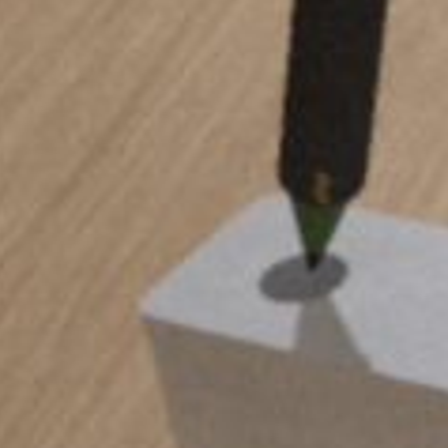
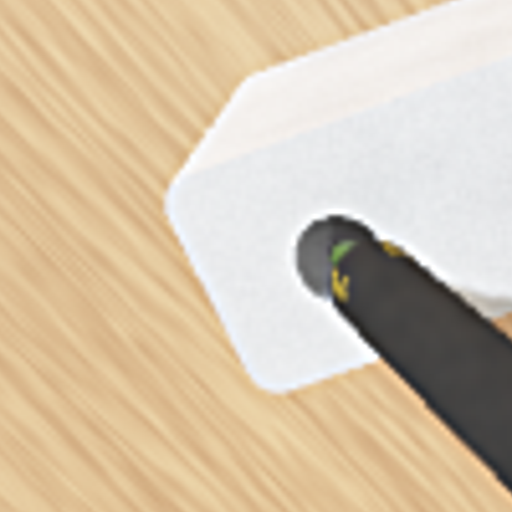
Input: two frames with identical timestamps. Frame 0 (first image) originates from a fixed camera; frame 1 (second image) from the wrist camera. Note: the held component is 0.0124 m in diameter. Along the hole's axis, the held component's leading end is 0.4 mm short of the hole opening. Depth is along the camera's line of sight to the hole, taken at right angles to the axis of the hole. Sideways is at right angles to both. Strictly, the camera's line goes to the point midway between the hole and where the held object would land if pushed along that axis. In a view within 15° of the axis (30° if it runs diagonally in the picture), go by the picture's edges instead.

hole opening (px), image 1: (303, 277)
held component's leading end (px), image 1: (312, 268)
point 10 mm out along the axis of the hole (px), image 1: (291, 219)
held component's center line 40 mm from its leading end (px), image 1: (332, 73)
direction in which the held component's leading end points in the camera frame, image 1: [-0.21, 0.72, 0.67]
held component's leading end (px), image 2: (334, 248)
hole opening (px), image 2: (340, 260)
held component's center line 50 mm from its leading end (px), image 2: (449, 354)
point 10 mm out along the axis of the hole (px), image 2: (332, 283)
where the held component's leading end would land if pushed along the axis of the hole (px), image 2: (334, 247)
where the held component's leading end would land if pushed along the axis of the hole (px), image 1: (312, 270)

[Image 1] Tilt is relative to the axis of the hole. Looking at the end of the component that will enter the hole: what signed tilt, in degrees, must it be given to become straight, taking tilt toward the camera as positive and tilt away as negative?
19°

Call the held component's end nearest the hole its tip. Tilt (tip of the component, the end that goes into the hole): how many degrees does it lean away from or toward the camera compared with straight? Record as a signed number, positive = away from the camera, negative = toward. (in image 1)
19°

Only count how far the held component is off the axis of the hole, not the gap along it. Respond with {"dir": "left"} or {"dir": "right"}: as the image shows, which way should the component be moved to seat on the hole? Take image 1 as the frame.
{"dir": "left"}

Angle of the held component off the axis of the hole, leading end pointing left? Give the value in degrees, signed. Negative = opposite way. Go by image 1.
11

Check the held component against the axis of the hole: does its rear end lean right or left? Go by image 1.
right

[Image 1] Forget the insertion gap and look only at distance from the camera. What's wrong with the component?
Too far from the camera.
